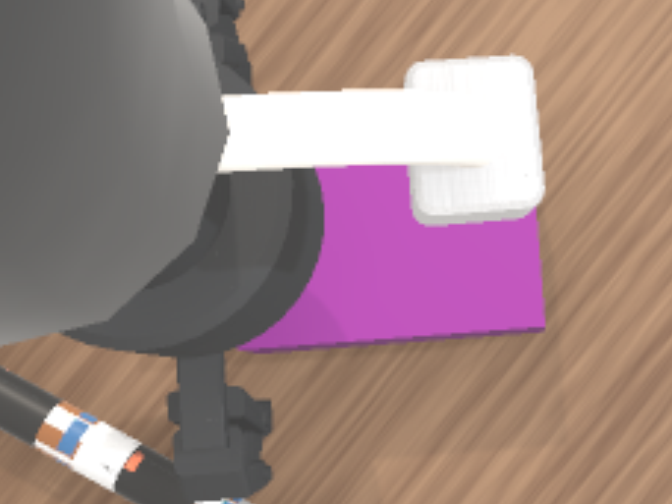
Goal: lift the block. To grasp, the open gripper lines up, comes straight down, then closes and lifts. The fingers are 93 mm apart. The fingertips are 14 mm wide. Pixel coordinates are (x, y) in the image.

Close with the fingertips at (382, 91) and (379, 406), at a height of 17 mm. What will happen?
It's held firmly, and lifts cleanly.
